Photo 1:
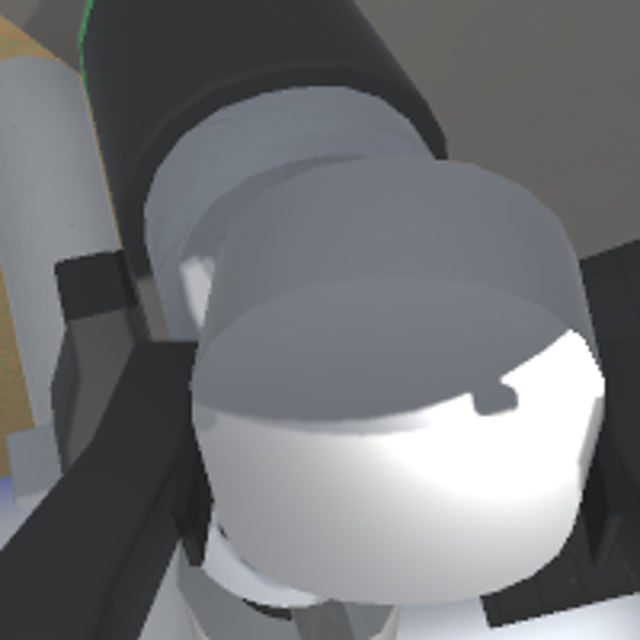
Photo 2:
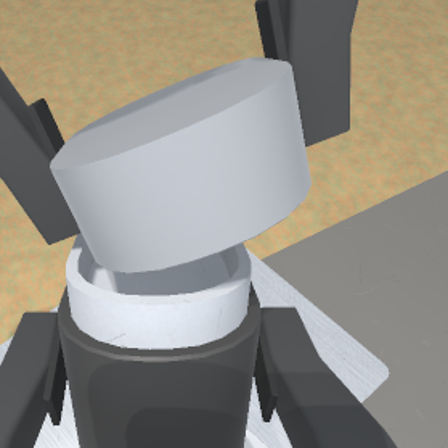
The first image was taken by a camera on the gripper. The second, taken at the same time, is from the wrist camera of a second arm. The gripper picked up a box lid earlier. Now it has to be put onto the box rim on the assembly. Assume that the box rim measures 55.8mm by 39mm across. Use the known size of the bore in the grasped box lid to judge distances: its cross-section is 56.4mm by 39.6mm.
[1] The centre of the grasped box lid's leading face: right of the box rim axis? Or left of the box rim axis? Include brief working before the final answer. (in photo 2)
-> Leading end at x=191, y=199, box rim at x=157, y=243
Gap along the axis ≈ 10.1 mm
Pushed straight on, it lands at x=190, y=243
Its miss has a component of 32.8 px right
Scale that way ≈ 4.36 px/mm
Offset = 32.8 / 4.36 = 7.5 mm
Final answer: right
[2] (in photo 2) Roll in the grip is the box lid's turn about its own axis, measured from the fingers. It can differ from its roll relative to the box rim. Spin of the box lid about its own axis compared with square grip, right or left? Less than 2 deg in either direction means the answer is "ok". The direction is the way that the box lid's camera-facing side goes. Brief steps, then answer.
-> Across its leading end, its midline runs from x=99, y=233 to x=291, y=161
Square in the fingers, that would run from x=99, y=233 to x=291, y=161
So it's rolled about 0°
Final answer: ok
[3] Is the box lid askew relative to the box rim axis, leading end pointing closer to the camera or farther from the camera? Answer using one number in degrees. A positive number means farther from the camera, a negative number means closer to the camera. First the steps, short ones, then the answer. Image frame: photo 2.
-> If it were straight, the box lid would be seen about 73° from end-on
It's seen about 72° from end-on
Its tail end leans 73 - 72 = 1° closer to the camera, so its leading end points farther from the camera
Final answer: 1
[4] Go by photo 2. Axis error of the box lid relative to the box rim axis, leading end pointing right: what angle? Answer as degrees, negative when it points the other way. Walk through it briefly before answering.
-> Leading end at x=191, y=199
10 mm back along its center line: x=176, y=153
If it were straight, that would be at x=192, y=149
The difference has a component of 16.3 px left
At about 4.93 px/mm, that's 16.3 / 4.93 = 3.3 mm
Its tail end leans asin(3.3 / 10) = 19° that way, so its leading end points right
Final answer: 19
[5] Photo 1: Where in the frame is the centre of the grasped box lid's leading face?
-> x=394, y=358
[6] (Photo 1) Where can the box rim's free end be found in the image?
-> x=317, y=317
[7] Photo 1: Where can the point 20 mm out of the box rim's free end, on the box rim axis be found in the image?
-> x=363, y=426
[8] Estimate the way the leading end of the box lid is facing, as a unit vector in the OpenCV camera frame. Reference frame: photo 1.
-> [0.03, -0.75, 0.66]
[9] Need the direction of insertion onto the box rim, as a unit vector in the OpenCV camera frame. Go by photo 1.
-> [-0.30, -0.71, 0.63]
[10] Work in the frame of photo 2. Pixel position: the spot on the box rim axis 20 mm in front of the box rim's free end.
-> x=155, y=150
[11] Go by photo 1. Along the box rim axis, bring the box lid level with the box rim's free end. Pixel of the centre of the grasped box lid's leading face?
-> x=370, y=308
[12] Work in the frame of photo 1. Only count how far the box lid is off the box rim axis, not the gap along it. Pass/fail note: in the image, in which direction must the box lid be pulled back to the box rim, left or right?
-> Left
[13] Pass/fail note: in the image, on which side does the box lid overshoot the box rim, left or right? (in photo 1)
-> Right
